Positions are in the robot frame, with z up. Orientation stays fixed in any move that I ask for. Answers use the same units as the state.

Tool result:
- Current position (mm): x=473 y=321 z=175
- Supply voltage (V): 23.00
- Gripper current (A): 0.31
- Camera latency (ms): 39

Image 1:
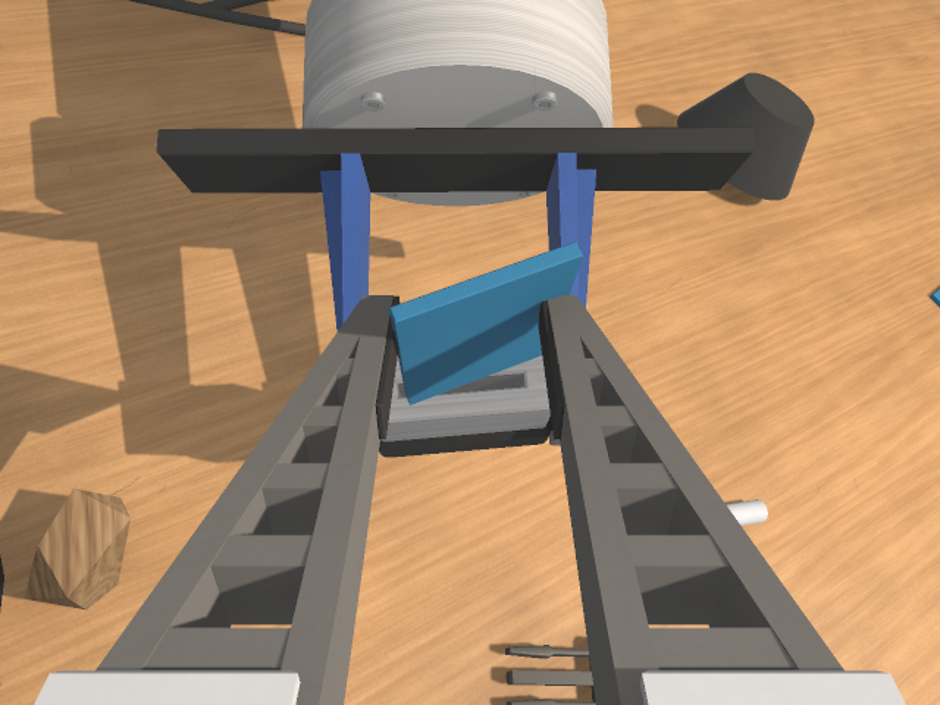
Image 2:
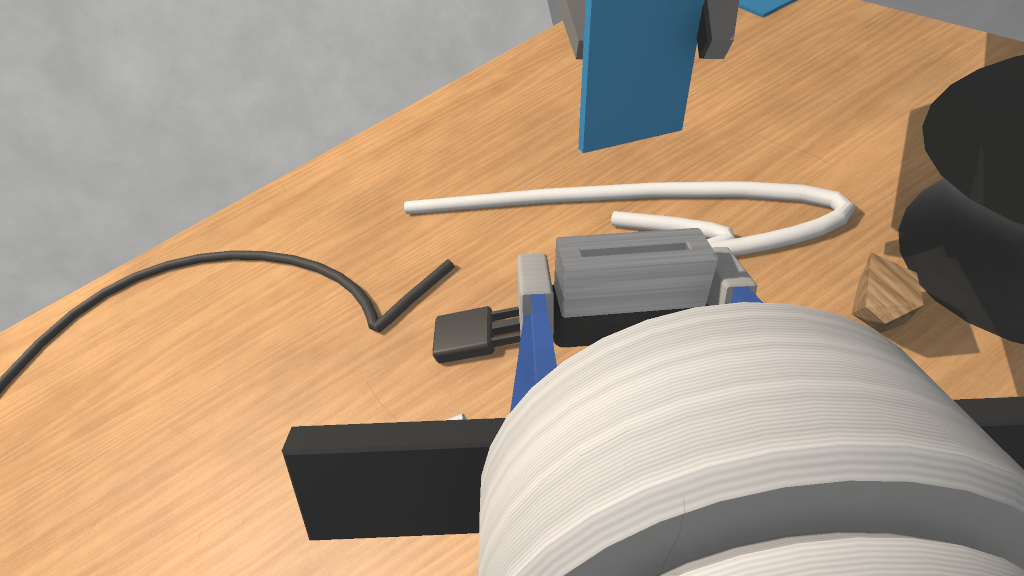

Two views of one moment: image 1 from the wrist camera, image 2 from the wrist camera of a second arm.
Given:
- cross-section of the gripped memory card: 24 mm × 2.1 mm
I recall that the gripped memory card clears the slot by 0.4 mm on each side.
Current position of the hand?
x=473 y=321 z=175

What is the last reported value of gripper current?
0.31 A
